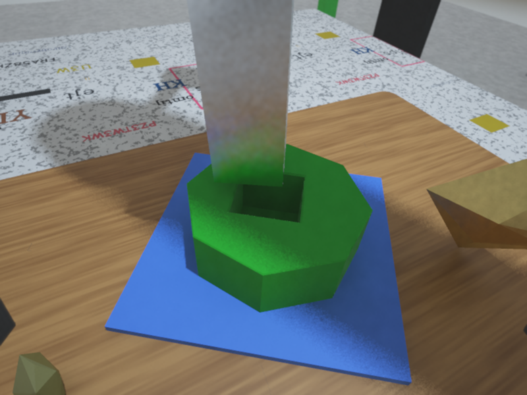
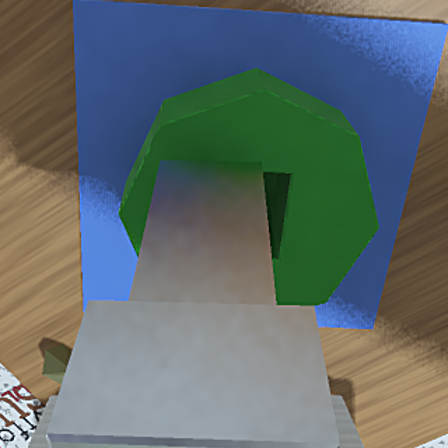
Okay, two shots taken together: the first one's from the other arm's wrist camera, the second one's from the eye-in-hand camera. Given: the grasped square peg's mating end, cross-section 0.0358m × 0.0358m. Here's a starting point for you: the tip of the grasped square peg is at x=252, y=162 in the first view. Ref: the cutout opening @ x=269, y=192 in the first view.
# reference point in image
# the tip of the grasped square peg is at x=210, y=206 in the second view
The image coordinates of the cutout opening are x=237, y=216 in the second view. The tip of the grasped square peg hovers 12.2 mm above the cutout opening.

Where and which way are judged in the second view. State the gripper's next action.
Swing the grasped square peg's rear end 3 deg right and 3 deg toward the camera, pivoting on its tip. Twist it 4 deg clockwise, as seen from its rear end. Shift the grasped square peg 10 mm right and 11 mm away from the camera. Then slide it straight in.
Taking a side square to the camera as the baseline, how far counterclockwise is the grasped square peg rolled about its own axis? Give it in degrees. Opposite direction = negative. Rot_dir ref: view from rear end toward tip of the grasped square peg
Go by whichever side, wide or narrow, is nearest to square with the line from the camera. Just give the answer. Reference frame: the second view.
2
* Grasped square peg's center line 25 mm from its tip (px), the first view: x=250, y=124
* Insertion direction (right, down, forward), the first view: [-0.05, 0.73, 0.69]
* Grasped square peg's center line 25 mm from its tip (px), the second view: x=208, y=241
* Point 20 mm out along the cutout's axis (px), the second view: x=241, y=239
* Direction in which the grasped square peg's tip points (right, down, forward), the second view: [0.05, -0.55, 0.83]
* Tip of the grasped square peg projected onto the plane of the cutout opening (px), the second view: x=209, y=192
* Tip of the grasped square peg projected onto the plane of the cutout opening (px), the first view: x=251, y=178
